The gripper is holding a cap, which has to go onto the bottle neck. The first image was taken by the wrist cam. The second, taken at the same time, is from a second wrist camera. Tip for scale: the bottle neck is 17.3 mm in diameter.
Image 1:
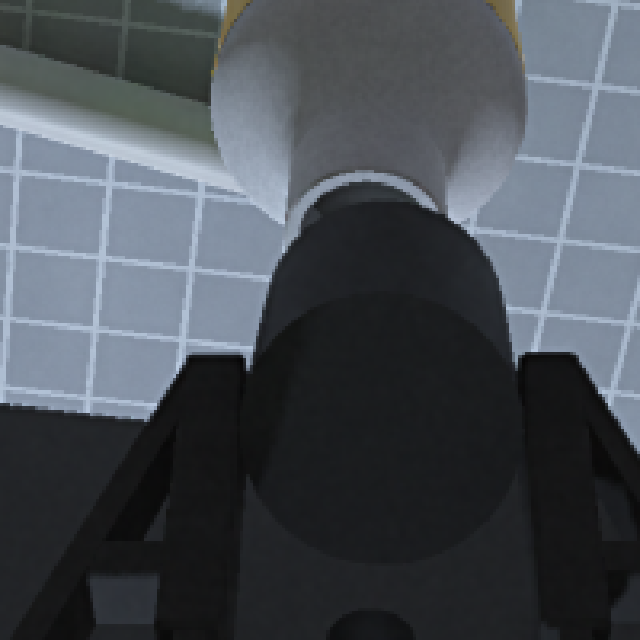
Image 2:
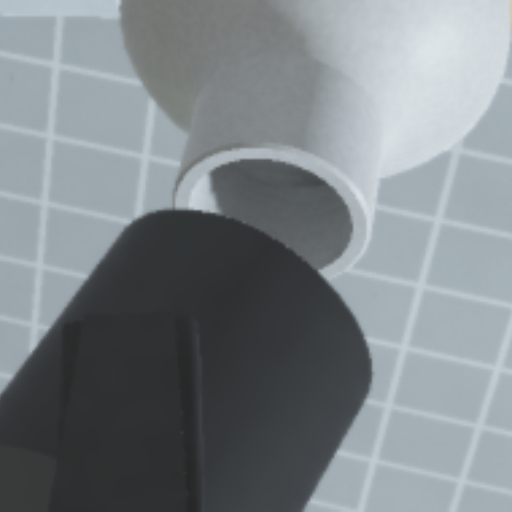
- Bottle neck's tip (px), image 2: (270, 218)
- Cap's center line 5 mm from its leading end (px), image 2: (210, 363)
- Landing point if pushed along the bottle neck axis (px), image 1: (385, 235)
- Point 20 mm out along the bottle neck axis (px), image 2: (230, 406)

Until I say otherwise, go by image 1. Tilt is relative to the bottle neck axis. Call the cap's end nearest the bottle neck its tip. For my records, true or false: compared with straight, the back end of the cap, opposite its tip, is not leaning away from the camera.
True

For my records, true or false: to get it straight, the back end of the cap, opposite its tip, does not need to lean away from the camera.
False
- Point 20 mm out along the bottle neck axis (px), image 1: (363, 368)
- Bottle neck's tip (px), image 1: (366, 238)
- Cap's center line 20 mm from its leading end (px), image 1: (382, 403)

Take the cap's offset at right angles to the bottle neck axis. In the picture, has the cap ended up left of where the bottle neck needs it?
No

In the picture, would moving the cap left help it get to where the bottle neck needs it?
Yes
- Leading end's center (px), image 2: (240, 318)
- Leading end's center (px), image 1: (384, 315)
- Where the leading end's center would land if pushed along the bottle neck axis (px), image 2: (265, 201)
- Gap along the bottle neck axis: 12.9 mm

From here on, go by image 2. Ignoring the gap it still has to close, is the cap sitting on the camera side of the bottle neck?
Yes

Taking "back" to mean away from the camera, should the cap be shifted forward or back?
back

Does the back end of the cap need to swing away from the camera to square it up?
No

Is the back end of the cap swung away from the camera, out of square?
Yes
